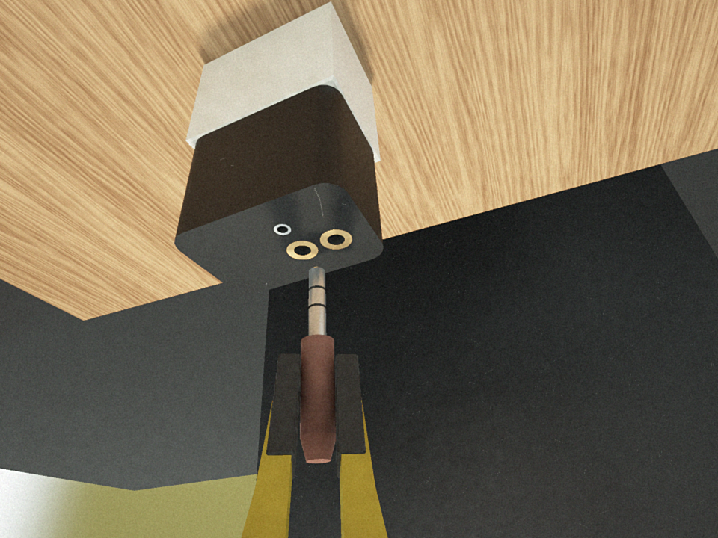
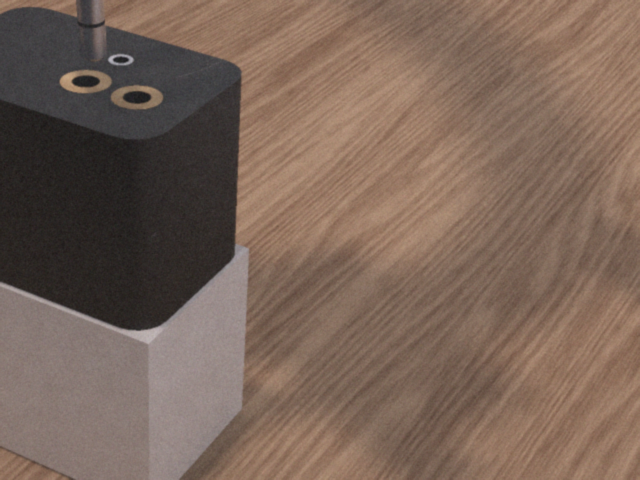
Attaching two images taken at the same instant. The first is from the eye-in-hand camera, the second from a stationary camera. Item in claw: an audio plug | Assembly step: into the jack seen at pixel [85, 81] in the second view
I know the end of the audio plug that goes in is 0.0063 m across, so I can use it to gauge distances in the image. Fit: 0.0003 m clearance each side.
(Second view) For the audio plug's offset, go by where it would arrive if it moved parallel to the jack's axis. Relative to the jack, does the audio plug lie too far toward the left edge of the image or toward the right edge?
It lies too far toward the right edge.

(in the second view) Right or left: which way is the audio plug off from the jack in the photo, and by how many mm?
Right, 2.1 mm

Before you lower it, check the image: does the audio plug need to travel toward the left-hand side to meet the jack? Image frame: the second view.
Yes

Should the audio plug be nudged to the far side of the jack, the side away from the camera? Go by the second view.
Yes

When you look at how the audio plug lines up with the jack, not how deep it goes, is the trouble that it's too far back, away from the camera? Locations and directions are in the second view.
No

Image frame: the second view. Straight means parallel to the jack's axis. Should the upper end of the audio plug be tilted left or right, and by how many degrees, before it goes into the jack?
Right, 2 degrees

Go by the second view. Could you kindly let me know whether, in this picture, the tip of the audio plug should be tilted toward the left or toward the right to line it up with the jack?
The tip should be tilted toward the left.

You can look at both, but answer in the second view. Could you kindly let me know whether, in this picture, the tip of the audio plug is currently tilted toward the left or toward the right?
The tip is tilted toward the right.
